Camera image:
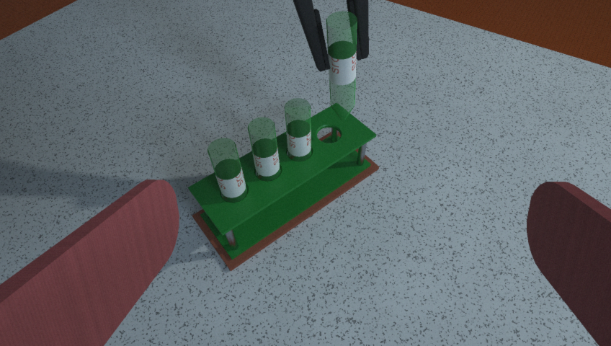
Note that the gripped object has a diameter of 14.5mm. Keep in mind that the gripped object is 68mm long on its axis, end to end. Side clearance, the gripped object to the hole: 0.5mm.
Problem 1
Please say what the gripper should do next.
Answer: Tilt the gripped object's top 4 degrees right and 4 degrees away from the camera, pivoting on its tip. Shift the gripped object 8 mm left and 1 mm away from the camera. Then slide it straight in.
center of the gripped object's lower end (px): x=342, y=118
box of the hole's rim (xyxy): [316, 125, 340, 142]
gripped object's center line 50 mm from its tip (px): x=341, y=51
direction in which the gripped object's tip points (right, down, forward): [0.09, 0.56, 0.82]
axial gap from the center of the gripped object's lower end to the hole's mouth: 16 mm
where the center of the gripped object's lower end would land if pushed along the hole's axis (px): x=341, y=135
